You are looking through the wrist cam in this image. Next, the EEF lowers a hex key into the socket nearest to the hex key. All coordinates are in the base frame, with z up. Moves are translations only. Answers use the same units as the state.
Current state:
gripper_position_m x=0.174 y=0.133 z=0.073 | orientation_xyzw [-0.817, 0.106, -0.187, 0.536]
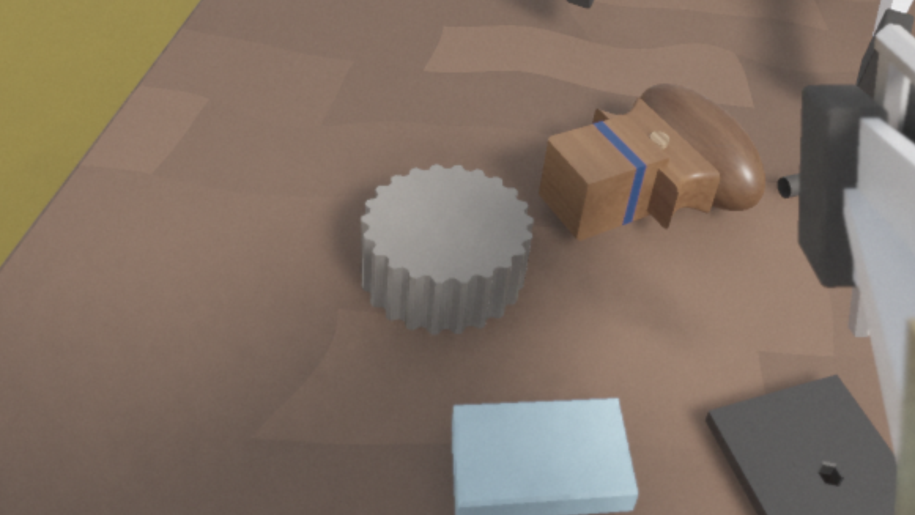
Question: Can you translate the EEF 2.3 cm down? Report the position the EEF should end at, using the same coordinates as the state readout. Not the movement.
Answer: x=0.174 y=0.133 z=0.050

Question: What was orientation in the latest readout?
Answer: [-0.817, 0.106, -0.187, 0.536]

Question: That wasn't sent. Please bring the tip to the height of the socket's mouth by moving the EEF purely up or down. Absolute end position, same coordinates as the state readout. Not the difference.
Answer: x=0.174 y=0.133 z=0.043
